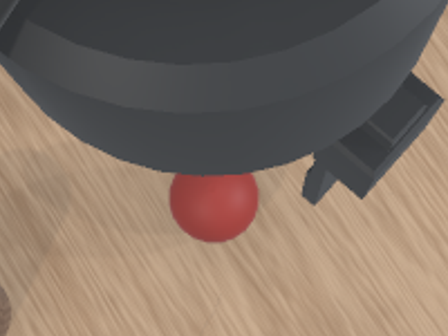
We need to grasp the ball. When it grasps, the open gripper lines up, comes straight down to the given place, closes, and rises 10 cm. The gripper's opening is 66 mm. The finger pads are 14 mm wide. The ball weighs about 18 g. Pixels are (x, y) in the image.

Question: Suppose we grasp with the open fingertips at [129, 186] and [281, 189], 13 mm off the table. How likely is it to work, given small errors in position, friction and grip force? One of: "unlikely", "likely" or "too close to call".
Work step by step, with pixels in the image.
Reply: Way in: clear.
The fingers overlap it by 25 mm from their tips.
Width at the pads: 38 mm
Once gripped, the pads press on it head-on.
Weight: about 18 g
Center of mass: [214, 198], 6 mm horizontally from the middle of where it's gripped
The pads can hold that.
Answer: likely
